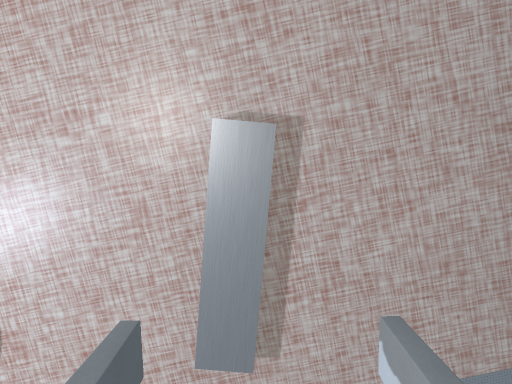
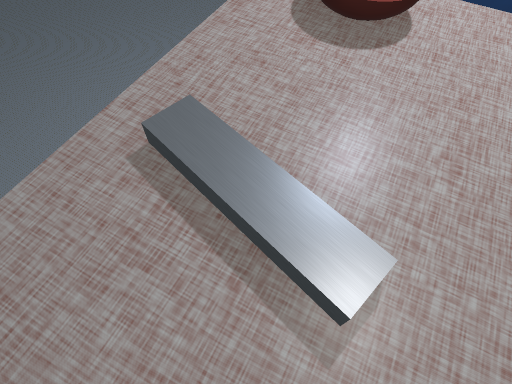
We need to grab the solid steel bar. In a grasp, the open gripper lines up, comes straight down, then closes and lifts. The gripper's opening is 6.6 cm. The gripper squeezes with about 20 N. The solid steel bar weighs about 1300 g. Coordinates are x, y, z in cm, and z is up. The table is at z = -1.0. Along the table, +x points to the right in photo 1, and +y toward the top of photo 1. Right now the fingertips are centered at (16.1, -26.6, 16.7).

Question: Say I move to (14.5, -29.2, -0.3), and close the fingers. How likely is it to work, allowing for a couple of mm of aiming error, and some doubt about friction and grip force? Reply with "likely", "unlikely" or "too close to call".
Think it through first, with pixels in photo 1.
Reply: Open fingertips: (193, 255) and (280, 254)
Their height above the table: 0.7 cm
Way in: clear.
The fingers overlap it by 1.4 cm from their tips.
Width at the pads: 4.5 cm
Once gripped, the pads press on it about 5° from head-on.
Weight: about 1300 g
Center of mass: (234, 247), 0.7 cm horizontally from the middle of where it's gripped
The pads can hold that.
Answer: likely
